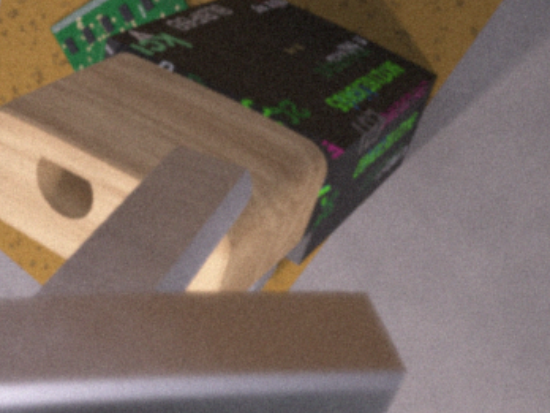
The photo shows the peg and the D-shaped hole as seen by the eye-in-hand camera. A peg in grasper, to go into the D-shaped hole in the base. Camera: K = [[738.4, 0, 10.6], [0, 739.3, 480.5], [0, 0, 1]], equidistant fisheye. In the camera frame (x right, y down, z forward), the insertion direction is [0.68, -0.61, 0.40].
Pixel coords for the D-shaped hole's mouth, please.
(64,186)
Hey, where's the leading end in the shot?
(208,178)
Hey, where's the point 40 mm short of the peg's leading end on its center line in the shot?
(126,277)
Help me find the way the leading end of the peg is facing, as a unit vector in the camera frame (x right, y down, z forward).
[0.54, -0.71, 0.46]
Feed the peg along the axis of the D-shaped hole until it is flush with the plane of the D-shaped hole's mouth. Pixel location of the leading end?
(223,168)
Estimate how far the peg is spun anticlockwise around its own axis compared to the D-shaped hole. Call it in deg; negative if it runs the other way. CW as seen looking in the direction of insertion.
5
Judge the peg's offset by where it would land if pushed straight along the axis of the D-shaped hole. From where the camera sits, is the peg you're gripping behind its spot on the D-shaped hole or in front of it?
In front
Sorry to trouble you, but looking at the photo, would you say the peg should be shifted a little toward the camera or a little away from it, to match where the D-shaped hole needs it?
away
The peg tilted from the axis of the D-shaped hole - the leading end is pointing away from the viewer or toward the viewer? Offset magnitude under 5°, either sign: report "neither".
away
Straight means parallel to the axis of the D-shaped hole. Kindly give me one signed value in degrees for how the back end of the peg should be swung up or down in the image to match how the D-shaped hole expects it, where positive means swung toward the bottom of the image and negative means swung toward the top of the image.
-8°
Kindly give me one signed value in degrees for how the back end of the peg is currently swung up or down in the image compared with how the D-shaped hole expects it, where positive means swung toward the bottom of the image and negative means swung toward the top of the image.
+8°
